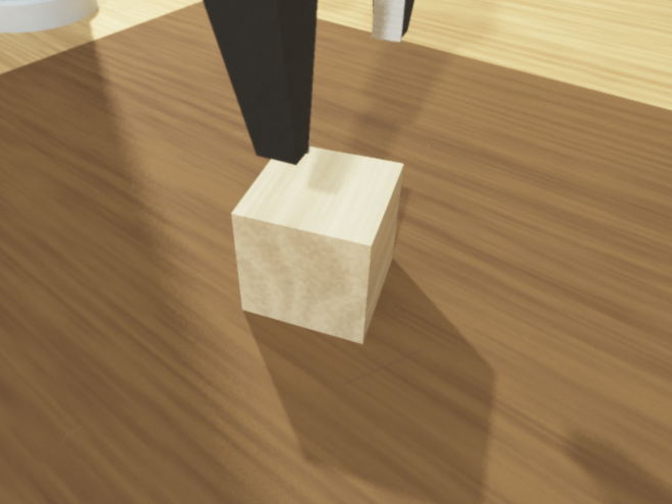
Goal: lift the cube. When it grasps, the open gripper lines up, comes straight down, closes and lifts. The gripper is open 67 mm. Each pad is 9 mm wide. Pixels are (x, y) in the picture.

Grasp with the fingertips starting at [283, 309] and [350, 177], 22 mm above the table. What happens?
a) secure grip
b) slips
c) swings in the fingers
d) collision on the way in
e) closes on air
a
